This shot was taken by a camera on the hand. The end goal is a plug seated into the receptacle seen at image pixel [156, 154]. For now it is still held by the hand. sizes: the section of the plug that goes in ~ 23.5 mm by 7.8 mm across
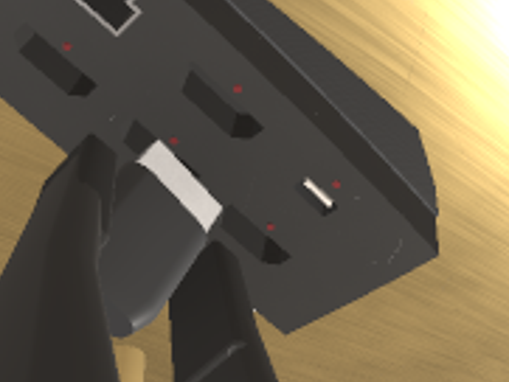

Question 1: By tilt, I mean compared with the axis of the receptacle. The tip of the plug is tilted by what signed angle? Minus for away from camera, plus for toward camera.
+5°
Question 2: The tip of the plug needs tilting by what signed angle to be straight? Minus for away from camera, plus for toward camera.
-5°
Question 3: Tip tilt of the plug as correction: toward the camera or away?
As correction, the tip should be tilted 5° away from the camera.
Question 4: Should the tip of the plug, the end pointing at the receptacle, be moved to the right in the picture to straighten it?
No
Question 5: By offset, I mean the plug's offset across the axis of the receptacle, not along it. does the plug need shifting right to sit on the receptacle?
no
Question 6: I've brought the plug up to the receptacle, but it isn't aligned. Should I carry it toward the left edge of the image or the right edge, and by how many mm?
The left edge, 8.4 mm
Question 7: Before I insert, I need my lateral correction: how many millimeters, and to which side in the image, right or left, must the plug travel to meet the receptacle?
8.4 mm, left
